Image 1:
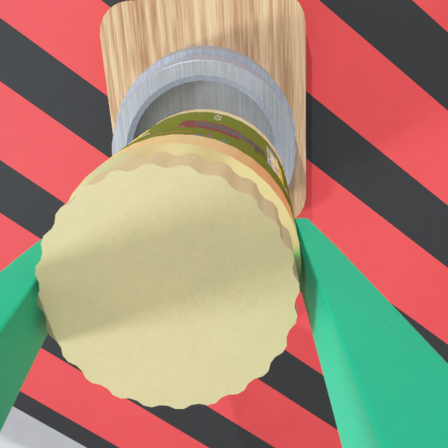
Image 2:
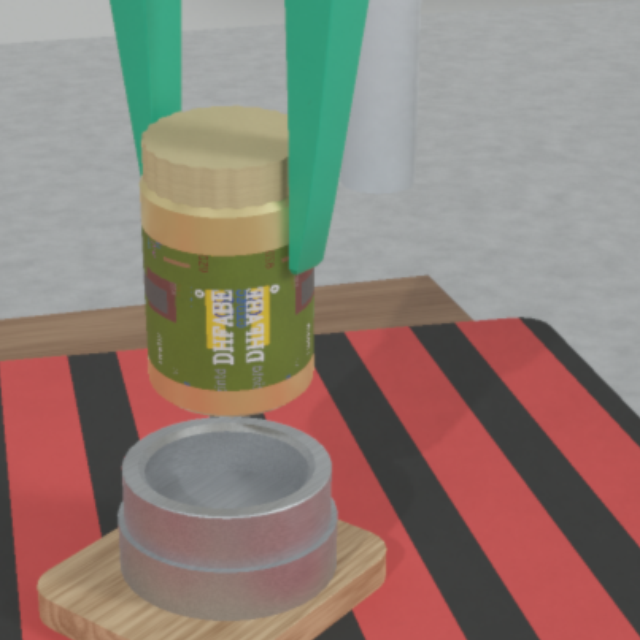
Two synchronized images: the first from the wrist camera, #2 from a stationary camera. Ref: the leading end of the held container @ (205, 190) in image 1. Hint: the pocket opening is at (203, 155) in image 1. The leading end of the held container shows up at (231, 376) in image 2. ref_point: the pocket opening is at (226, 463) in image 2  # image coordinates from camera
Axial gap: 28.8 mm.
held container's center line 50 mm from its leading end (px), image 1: (185, 241)
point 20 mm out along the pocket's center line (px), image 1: (202, 171)
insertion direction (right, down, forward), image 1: [0.01, -0.38, 0.92]
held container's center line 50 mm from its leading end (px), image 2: (228, 231)
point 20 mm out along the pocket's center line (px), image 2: (225, 406)
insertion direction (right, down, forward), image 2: [0.03, 0.92, 0.38]
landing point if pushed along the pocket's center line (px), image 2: (232, 458)
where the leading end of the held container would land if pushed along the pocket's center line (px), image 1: (206, 165)
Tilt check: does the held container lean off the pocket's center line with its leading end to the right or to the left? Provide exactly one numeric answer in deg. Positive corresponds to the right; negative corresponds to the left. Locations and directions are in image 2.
0
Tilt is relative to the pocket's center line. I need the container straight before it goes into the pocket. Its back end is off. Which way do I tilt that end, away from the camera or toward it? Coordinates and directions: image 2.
Away from the camera.
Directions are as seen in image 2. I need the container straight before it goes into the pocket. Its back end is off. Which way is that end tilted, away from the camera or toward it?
Toward the camera.
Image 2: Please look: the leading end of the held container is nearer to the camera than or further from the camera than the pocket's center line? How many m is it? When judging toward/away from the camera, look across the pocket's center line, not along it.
further, 0.0034 m
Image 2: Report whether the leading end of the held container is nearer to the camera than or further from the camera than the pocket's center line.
further
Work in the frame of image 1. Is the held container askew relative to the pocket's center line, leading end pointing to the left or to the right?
right
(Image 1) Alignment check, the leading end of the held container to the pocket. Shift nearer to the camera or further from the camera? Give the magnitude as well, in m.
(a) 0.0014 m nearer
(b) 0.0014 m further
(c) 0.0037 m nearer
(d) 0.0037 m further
c
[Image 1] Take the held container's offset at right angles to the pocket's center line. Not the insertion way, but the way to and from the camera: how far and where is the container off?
3.7 mm too far from the camera
